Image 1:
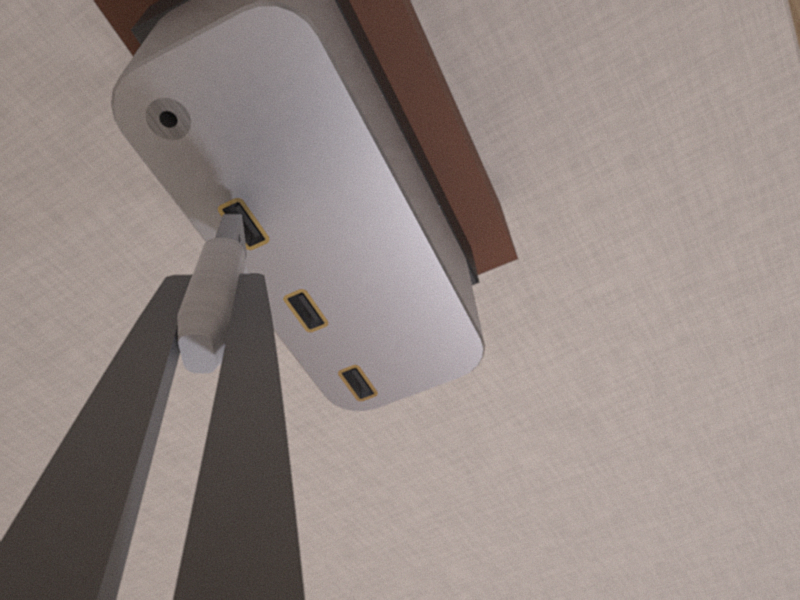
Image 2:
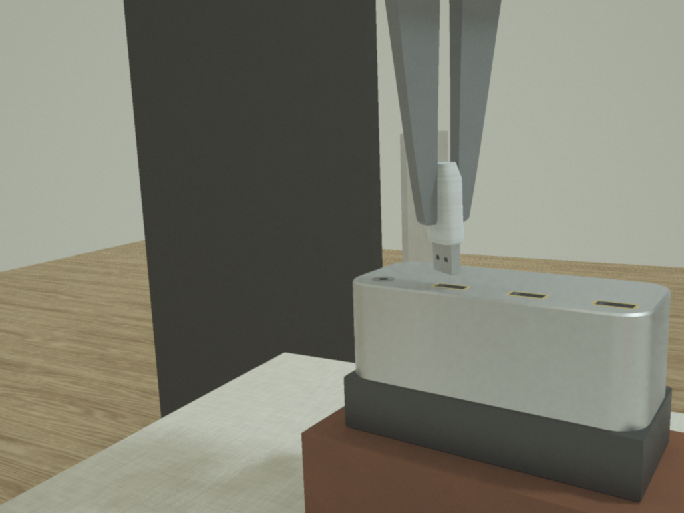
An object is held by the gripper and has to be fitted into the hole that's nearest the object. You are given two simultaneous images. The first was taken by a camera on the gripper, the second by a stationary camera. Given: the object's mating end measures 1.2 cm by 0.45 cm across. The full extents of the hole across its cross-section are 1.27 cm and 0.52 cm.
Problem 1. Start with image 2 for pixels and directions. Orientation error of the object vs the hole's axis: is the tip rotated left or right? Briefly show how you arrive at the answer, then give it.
Tip at (446,271)
30 mm back along its center line: (444,195)
If it were straight, that would be at (446,195)
The difference has a component of 2.1 px left
At about 2.63 px/mm, that's 2.1 / 2.63 = 0.8 mm
Its back end leans asin(0.8 / 30) = 2° that way, so its tip points right
Answer: right
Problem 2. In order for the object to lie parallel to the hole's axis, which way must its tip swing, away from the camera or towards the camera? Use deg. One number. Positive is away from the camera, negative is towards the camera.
-2
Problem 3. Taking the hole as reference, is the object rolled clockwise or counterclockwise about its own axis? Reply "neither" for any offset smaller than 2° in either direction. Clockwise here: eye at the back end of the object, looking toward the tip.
clockwise
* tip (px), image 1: (235,235)
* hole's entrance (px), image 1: (244,224)
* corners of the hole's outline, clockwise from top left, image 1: (221,209), (238,200), (266,239), (249,247)
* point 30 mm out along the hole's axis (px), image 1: (227,297)
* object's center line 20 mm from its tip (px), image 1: (219,284)
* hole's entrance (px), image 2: (450,286)
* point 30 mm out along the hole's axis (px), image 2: (450,211)
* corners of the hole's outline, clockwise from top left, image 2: (433,286), (439,283), (468,286), (462,289)
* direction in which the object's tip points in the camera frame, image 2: [0.07, 0.97, 0.22]
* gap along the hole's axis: 6.1 mm
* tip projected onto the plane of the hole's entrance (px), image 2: (446,286)
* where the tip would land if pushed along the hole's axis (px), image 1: (238,222)
